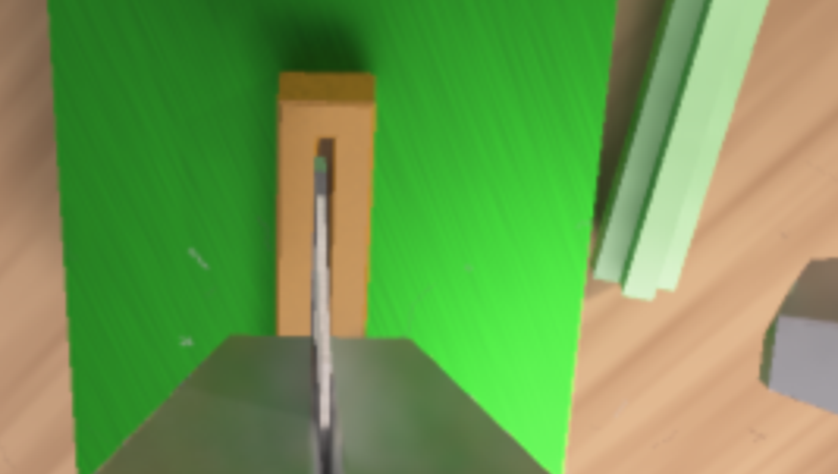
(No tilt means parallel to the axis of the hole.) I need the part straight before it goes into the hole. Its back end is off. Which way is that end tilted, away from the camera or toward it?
Toward the camera.
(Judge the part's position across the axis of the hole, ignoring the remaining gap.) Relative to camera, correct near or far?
Far
